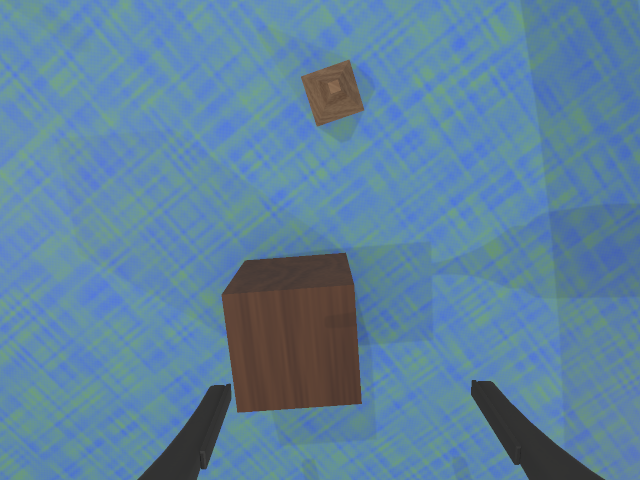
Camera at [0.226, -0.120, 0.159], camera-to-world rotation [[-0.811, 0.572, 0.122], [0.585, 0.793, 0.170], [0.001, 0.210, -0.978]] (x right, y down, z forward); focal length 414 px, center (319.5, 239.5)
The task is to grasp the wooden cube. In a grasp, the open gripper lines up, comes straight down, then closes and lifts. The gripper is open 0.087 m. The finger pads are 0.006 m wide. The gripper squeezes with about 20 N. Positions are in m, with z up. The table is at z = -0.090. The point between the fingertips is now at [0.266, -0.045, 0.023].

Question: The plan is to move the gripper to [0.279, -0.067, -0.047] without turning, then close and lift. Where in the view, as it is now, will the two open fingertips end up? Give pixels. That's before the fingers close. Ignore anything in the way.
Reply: [214, 297] and [380, 295]

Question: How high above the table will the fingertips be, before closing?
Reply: 0.043 m

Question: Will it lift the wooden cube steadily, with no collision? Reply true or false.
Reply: true

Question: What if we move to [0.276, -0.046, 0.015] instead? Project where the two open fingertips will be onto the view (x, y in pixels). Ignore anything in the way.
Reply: [213, 391] and [439, 387]

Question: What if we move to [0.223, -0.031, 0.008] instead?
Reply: [347, 337] and [570, 334]

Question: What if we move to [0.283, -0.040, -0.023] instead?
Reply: [229, 363] and [410, 360]
